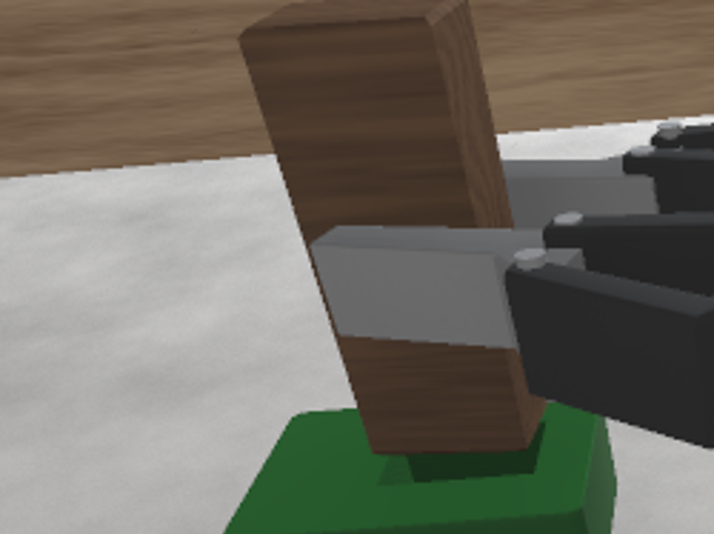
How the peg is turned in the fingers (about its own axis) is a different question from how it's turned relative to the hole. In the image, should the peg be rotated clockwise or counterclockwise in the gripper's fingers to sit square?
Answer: clockwise

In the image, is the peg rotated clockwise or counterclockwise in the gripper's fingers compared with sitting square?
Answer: counterclockwise

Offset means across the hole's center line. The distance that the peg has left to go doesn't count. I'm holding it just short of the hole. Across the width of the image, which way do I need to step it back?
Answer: To the left.

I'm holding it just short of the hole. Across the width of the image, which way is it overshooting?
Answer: To the right.

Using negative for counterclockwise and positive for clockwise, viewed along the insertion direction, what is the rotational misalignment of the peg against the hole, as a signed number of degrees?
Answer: +6°

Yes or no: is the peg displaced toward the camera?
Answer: Yes

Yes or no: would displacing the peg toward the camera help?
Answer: No

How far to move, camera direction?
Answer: 2.0 mm away from the camera.
